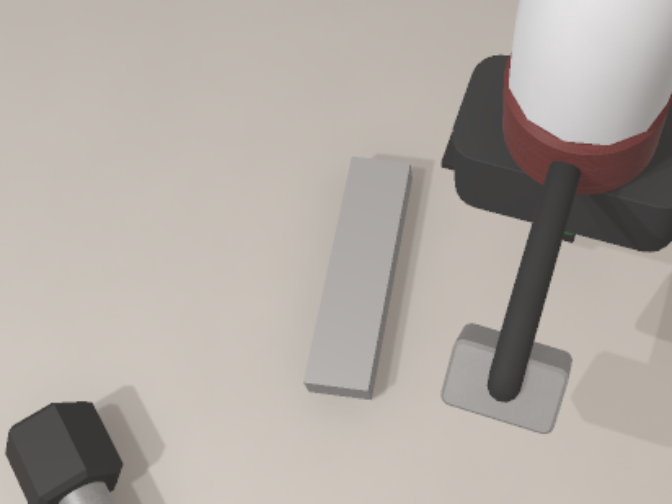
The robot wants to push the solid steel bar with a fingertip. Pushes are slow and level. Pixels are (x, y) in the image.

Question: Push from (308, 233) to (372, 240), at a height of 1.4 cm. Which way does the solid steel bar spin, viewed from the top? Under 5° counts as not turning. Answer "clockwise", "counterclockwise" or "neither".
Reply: clockwise
